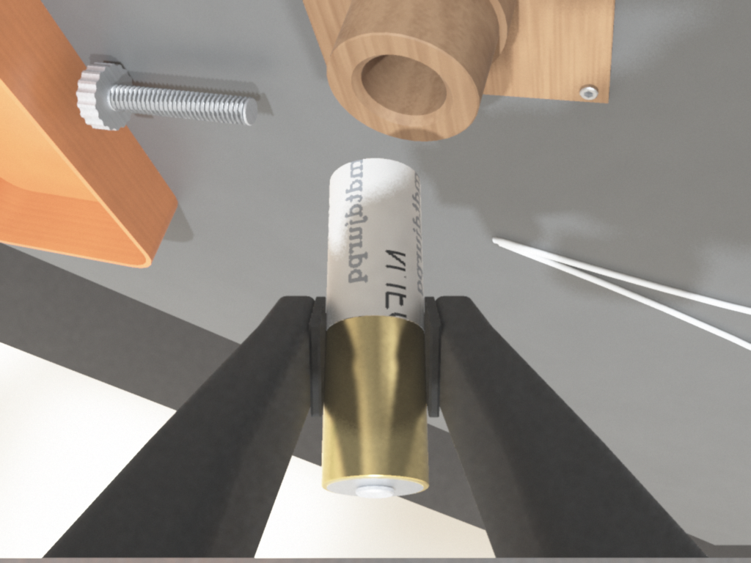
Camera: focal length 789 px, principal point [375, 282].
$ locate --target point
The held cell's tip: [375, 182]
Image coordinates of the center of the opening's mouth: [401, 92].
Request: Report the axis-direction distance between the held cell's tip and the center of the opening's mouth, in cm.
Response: 2.72 cm
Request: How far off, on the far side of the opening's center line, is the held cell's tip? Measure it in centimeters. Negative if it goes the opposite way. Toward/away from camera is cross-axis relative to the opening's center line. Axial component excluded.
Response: -0.03
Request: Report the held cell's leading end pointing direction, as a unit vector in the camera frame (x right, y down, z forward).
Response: [0.00, -0.90, 0.43]
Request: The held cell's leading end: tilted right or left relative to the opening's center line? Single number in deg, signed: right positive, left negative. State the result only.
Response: -15.6
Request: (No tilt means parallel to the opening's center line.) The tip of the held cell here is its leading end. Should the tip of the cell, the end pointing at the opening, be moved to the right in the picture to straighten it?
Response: Yes
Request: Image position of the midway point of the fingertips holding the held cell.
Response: [375, 338]
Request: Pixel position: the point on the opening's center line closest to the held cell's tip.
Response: [371, 182]
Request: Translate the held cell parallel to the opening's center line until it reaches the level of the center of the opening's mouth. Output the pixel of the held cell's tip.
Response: [405, 92]
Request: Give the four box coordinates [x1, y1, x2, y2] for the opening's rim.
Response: [359, 60, 444, 121]
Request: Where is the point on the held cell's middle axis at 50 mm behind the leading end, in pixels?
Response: [375, 389]
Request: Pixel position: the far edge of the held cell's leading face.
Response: [367, 205]
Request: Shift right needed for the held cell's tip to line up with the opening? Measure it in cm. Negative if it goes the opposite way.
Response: -0.09
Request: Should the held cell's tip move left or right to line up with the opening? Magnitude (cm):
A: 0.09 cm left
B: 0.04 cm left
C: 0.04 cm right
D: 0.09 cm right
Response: A
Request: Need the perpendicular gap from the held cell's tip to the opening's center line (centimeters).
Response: 0.10 cm
